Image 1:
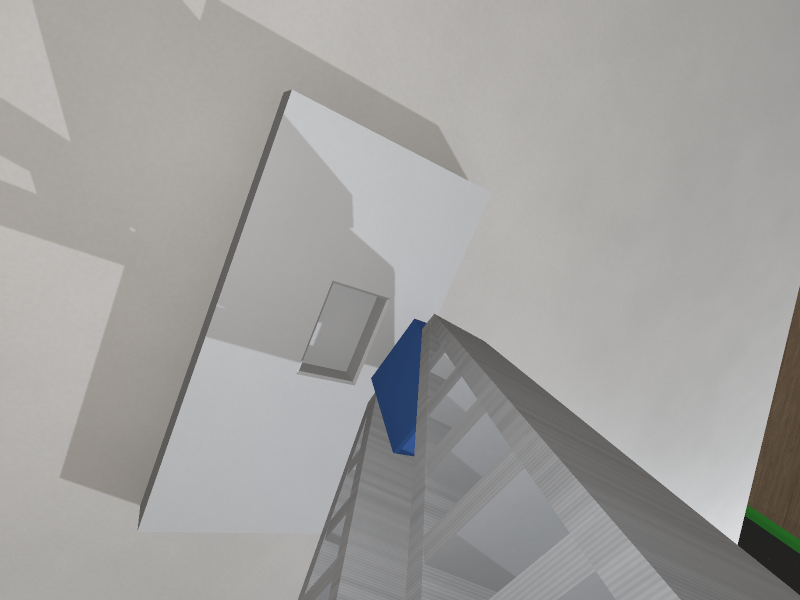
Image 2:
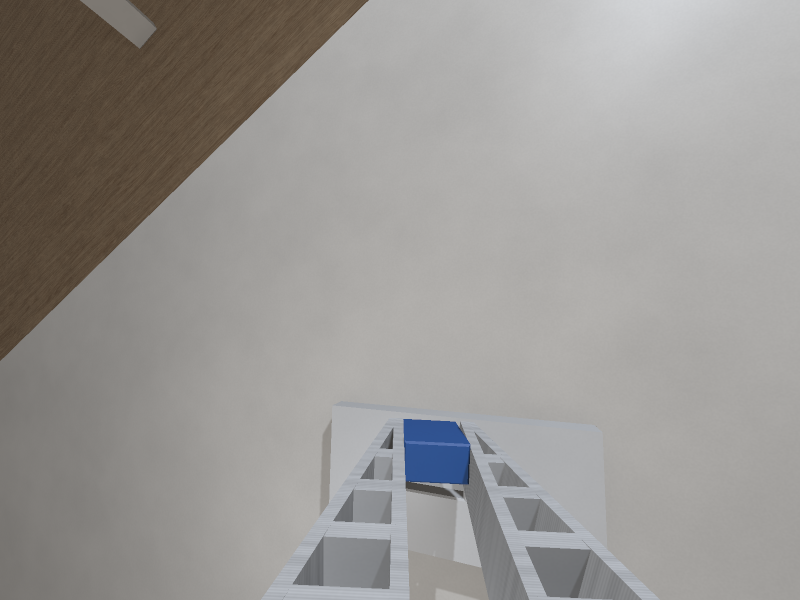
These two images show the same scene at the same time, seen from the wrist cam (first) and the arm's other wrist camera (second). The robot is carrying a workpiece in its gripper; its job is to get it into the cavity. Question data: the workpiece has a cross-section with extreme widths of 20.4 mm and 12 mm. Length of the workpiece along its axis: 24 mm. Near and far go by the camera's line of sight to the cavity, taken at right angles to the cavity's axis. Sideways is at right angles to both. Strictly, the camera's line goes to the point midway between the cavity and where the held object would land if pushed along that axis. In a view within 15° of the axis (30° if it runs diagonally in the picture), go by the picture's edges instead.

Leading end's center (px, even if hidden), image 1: (410, 353)
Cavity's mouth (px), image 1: (344, 335)
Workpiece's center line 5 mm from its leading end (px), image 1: (416, 367)
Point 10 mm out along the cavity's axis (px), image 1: (357, 353)
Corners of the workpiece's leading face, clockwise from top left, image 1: (414, 319), (448, 331), (408, 384), (373, 375)
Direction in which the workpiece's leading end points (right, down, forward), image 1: [-0.26, -0.59, 0.76]
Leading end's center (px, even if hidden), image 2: (427, 435)
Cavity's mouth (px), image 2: (433, 474)
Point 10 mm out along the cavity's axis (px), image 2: (428, 487)
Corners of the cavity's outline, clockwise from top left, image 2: (405, 451), (463, 459), (463, 499), (405, 489)
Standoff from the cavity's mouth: 5.2 mm
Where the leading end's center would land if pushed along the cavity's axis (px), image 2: (430, 431)
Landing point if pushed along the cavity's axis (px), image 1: (402, 345)
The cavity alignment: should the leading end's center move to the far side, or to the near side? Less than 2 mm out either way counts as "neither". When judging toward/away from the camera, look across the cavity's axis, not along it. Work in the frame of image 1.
Near side
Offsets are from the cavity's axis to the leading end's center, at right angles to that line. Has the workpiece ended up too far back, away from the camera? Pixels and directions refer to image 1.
Yes
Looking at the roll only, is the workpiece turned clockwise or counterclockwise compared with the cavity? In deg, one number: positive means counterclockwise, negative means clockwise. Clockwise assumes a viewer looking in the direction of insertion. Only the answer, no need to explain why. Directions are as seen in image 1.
-2
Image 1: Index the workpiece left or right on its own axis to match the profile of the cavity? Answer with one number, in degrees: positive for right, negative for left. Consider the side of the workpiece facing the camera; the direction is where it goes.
-2
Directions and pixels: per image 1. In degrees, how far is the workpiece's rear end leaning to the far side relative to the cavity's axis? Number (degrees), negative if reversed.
9
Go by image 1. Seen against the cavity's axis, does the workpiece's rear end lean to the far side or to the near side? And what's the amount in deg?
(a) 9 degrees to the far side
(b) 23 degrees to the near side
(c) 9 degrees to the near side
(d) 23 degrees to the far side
a
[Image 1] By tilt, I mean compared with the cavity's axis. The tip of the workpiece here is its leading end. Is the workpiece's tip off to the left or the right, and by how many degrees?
The right, 16°
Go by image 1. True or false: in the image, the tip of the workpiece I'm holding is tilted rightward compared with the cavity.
True
